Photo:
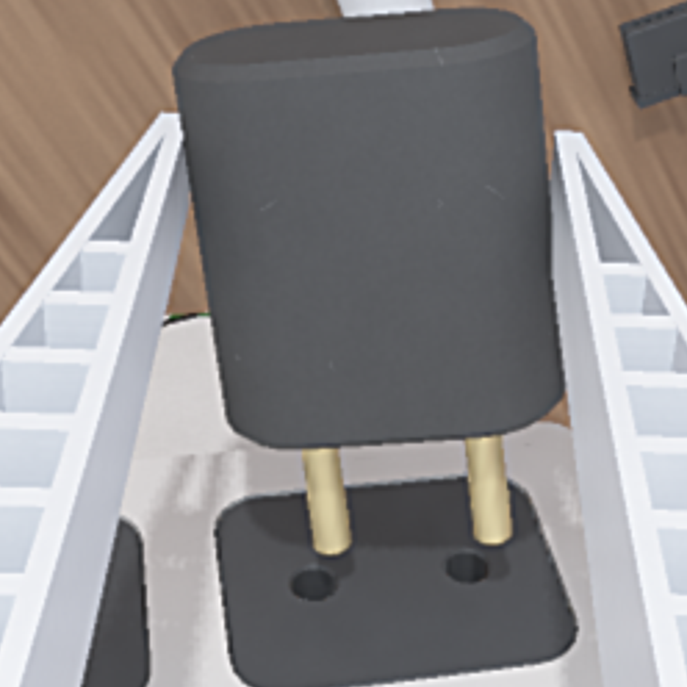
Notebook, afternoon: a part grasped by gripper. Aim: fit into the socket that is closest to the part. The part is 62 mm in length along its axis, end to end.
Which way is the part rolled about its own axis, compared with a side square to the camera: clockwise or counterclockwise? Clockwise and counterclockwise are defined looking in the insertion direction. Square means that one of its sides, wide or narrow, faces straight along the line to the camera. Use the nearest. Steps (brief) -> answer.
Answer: Across its tip, its midline runs from (315, 547) to (511, 535)
Square to the camera, that would run from (315, 555) to (510, 528)
So it's rolled about 8° clockwise
=> clockwise

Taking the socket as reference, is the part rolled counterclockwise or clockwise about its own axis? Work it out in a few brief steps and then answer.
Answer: Across its tip, its midline runs from (315, 547) to (511, 535)
Matched to the socket, that would run from (315, 561) to (508, 521)
So it's rolled about 15° clockwise
=> clockwise

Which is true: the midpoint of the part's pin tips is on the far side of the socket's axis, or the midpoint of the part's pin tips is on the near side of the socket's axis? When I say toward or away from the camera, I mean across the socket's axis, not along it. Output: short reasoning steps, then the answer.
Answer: Tip at (413, 541), socket at (391, 573)
Gap along the axis ≈ 8.7 mm
Pushed straight in, it lands at (409, 596)
Its miss has a component of 21.0 px to the near side
Scale that way ≈ 6.09 px/mm
Offset = 21.0 / 6.09 = 3.4 mm
=> near side

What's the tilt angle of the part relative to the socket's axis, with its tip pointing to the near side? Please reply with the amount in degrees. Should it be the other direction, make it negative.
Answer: +11

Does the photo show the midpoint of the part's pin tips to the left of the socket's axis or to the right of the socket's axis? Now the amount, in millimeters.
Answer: right, 2.4 mm

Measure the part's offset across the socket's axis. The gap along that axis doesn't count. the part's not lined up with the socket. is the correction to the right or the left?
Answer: to the left

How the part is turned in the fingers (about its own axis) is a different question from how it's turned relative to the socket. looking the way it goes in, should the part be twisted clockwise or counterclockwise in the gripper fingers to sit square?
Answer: counterclockwise

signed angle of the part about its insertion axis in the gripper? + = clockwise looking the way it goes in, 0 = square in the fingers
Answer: +4°

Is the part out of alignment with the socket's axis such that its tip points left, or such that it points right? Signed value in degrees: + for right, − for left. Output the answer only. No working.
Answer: +10

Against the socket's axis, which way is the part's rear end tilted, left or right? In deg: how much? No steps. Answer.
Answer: left, 10°

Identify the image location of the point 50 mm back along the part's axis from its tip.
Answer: (364, 140)

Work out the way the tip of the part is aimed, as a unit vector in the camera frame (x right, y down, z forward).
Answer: [0.10, 0.96, 0.28]

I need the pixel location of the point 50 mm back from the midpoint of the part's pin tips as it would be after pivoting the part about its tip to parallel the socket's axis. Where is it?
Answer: (439, 175)

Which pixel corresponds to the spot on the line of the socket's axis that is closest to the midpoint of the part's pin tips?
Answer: (394, 519)
